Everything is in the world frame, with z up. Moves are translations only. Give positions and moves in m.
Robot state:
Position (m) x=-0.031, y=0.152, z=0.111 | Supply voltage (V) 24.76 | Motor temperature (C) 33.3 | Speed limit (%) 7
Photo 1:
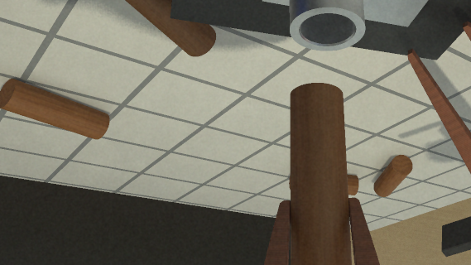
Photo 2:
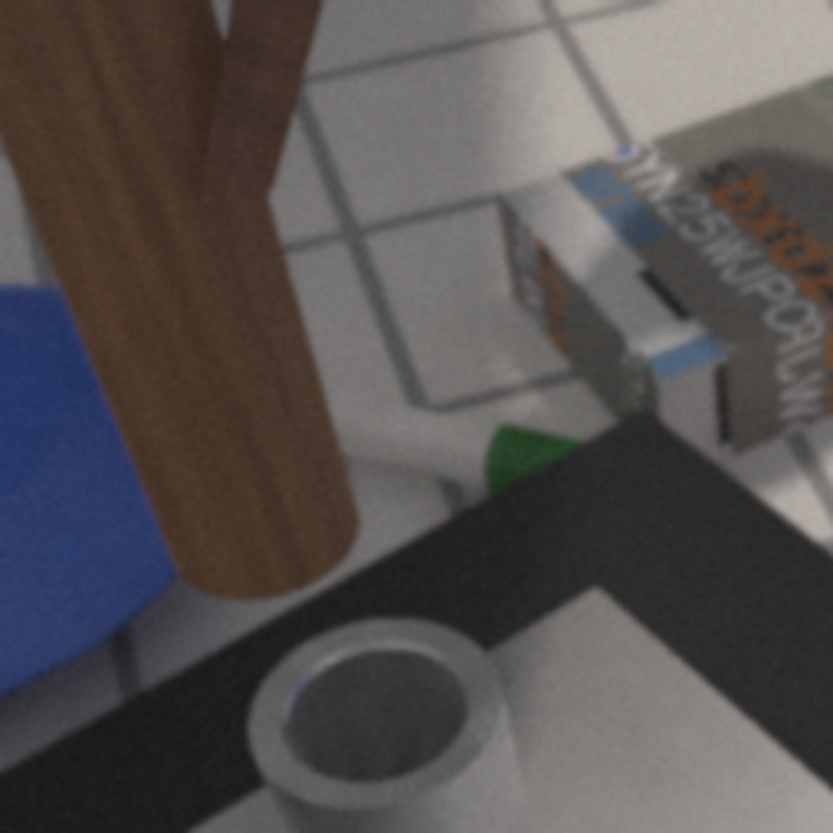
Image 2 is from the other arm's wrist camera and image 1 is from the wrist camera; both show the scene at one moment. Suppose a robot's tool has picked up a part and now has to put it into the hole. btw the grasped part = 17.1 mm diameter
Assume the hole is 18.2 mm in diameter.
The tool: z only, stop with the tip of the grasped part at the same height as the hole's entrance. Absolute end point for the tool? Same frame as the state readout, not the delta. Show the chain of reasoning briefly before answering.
Now at x=-0.031, y=0.152, z=0.111
Move by x=0.000, y=0.000, z=-0.023
x: -0.031 + 0.000 = -0.031
y: 0.152 + 0.000 = 0.152
z: 0.111 - 0.023 = 0.088
Final answer: x=-0.031, y=0.152, z=0.088

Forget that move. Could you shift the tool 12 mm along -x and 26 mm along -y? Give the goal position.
x=-0.043, y=0.126, z=0.111
